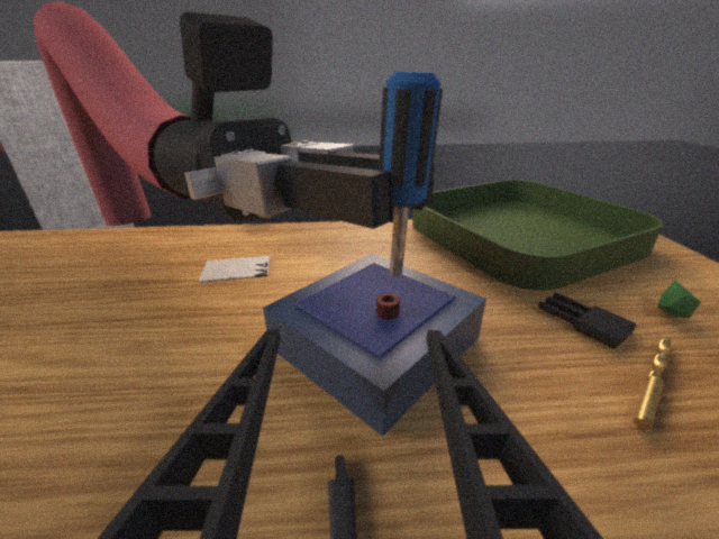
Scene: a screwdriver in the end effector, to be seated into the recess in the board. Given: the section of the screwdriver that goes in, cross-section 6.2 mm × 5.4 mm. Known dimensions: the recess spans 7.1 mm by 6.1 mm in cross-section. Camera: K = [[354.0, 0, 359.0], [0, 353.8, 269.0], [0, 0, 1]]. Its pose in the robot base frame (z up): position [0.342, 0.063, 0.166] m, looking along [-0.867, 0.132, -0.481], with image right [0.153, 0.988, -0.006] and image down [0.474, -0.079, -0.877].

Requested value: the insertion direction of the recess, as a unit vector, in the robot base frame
[0.00, 0.00, -1.00]
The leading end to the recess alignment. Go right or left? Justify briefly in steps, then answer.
Leading end at (395, 274), recess at (388, 298)
Gap along the axis ≈ 14.9 mm
Pushed straight in, it lands at (394, 300)
Its miss has a component of 6.2 px right
Scale that way ≈ 2.01 px/mm
Offset = 6.2 / 2.01 = 3.1 mm
Final answer: Left
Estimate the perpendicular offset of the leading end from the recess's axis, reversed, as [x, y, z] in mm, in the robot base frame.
[-1.9, -2.7, 0.0]
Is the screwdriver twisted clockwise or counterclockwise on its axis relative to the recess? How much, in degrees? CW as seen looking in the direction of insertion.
Unclear from this view: somewhere between 38° clockwise and 0°. I'd look again from closer, or from another side.
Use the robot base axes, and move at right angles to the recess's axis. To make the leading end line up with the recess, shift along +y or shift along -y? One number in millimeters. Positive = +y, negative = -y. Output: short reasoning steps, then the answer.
Move right ≈ -3.1 mm, along [0.25, 0.97, 0.00]
Move to the far side ≈ 1.1 mm, along [-0.97, 0.25, 0.00]
y: -3.1 × 0.97 + 1.1 × 0.25 = -2.7 mm
Final answer: -2.7
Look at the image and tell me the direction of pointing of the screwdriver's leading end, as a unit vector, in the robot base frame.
[-0.04, -0.03, -1.00]
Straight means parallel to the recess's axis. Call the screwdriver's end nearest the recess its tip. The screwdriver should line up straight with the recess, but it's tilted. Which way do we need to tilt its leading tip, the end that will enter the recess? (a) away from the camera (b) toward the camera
b
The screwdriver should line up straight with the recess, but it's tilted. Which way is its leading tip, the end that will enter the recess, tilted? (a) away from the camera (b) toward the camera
a
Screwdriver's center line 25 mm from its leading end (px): (400, 226)
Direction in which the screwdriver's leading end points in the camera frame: [-0.03, 0.86, 0.51]
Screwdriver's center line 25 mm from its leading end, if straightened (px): (398, 225)
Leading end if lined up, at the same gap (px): (389, 273)
